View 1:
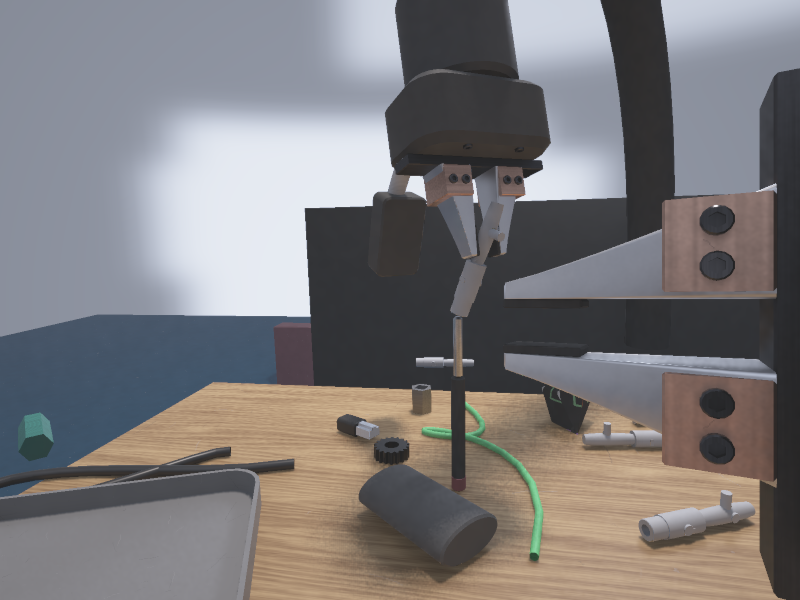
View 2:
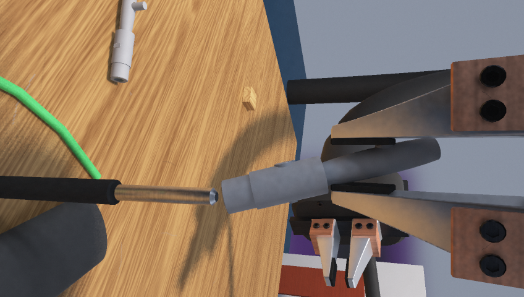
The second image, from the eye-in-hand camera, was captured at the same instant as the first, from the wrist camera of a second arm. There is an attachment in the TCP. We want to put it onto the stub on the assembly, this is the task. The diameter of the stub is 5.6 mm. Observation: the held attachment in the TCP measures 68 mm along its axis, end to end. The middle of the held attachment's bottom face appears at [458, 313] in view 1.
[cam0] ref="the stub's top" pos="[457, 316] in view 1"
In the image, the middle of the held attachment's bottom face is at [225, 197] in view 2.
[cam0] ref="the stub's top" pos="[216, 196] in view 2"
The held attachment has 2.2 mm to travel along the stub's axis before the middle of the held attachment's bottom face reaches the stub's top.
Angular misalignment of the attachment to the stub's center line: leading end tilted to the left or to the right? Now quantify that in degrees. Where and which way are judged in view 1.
19° left
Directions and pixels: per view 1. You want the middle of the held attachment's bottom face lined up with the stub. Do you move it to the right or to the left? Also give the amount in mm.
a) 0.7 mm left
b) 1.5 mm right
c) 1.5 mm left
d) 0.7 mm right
a
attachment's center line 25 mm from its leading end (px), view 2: [301, 179]
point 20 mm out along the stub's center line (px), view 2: [278, 199]
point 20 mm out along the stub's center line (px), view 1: [457, 283]
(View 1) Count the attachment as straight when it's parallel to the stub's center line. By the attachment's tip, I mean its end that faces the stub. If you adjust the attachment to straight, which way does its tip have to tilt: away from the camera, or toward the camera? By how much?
Toward the camera, 5 degrees
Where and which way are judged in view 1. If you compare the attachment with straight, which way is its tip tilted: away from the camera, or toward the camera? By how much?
Away from the camera, 5 degrees
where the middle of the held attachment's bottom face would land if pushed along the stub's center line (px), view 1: [458, 317]
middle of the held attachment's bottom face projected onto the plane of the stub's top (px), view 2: [218, 197]
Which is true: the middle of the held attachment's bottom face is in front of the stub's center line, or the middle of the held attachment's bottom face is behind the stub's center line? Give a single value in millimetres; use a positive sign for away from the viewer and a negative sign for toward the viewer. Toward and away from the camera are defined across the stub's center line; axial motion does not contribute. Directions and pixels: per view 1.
-1.6
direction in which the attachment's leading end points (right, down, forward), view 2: [-0.97, 0.23, 0.05]
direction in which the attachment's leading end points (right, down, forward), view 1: [-0.29, 0.92, 0.26]
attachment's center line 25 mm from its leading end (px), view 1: [472, 274]
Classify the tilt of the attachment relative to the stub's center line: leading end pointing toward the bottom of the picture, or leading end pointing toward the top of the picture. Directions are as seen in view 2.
down
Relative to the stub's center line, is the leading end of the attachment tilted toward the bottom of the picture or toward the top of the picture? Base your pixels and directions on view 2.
down
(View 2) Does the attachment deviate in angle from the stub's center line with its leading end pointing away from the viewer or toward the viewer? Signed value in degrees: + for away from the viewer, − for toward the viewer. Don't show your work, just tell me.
-12
